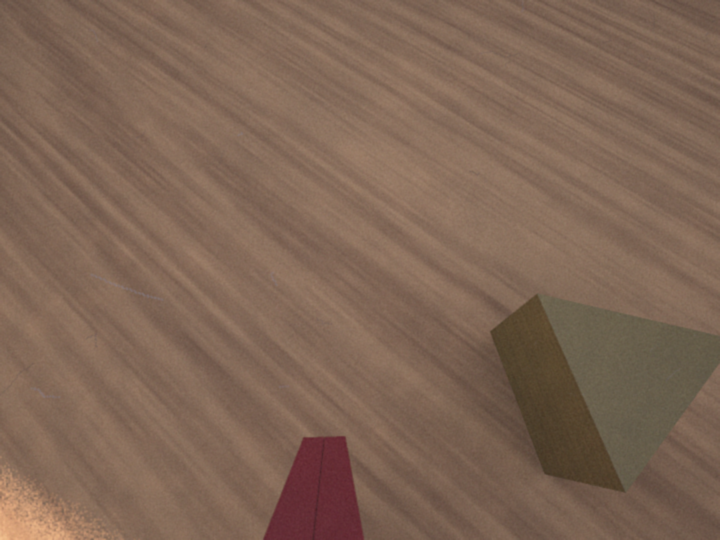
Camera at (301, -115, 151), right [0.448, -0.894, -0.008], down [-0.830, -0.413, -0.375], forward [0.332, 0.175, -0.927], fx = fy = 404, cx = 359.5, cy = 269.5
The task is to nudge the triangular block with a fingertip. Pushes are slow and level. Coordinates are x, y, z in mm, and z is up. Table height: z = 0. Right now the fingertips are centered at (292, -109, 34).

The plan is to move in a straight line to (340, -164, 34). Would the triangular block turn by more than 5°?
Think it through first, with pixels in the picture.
The push goes from (326, 452) to (582, 382).
In the picture, it goes mostly right.
The center of mass is at (586, 379). Projected to the push's height, it's at (607, 374).
The push's line passes through the center of mass.
Pushing right, through the center of mass, slides it with almost no turn.
Answer: No
